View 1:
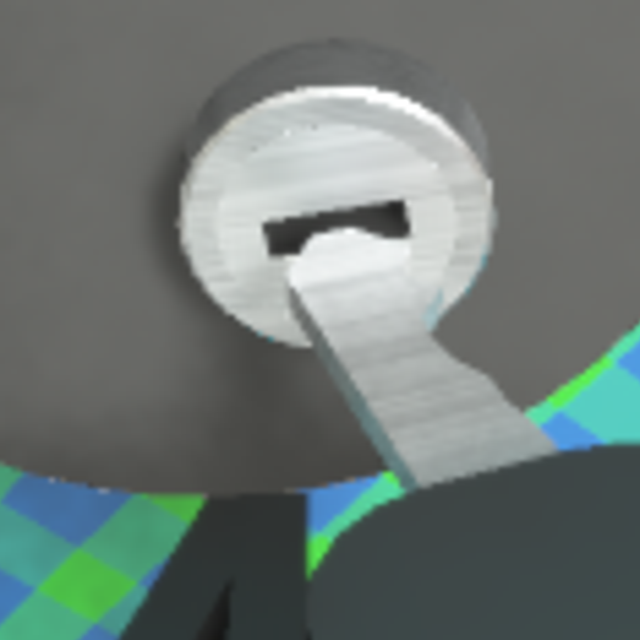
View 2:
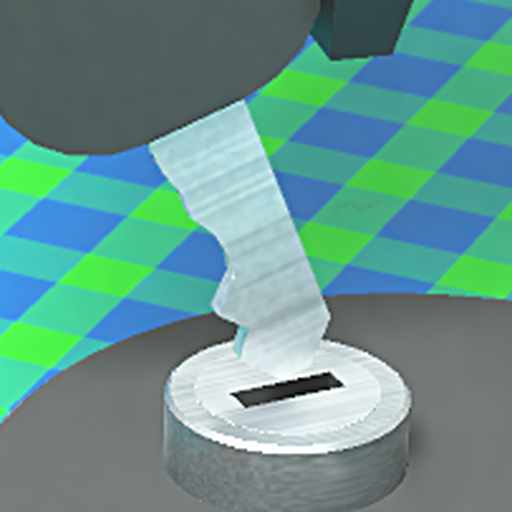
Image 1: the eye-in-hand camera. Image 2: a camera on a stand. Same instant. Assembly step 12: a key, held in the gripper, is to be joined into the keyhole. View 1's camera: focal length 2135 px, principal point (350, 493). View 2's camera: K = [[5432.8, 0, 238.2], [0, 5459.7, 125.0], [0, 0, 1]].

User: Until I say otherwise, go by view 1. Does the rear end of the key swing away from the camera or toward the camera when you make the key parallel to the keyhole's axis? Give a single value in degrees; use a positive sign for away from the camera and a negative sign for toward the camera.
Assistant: -1
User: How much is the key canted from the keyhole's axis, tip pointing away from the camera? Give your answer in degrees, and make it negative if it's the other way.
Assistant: -1
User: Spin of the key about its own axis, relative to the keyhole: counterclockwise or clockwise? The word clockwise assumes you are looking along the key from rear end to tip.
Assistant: Clockwise
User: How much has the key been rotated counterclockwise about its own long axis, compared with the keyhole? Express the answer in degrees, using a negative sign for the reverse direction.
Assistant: -11
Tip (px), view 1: (332, 246)
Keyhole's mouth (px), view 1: (336, 228)
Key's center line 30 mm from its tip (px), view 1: (561, 586)
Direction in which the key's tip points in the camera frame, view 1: [-0.37, -0.62, 0.69]
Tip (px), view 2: (291, 367)
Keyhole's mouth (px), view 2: (287, 390)
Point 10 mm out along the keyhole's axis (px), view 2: (292, 268)
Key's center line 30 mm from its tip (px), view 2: (154, 28)
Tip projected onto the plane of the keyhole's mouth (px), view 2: (291, 390)
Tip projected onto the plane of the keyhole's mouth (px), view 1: (332, 228)
